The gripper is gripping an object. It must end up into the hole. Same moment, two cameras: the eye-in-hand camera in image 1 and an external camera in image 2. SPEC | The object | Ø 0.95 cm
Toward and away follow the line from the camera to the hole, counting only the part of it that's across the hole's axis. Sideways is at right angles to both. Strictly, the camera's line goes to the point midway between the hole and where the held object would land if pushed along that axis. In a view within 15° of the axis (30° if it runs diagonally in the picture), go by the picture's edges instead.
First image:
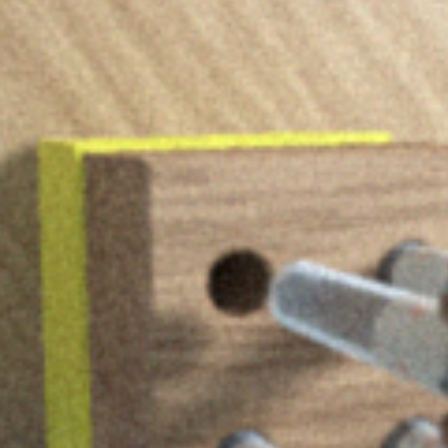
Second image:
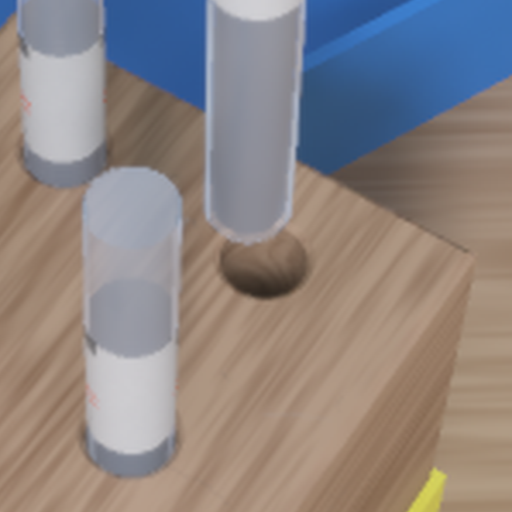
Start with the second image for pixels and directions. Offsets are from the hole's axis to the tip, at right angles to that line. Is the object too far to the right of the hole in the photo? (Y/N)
N
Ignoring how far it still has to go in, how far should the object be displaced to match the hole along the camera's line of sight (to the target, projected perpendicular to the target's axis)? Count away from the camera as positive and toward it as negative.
+3.9 mm
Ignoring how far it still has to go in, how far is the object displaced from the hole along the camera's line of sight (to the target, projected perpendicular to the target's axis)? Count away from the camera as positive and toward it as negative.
-3.9 mm
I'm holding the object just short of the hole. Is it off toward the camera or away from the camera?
It's off toward the camera.
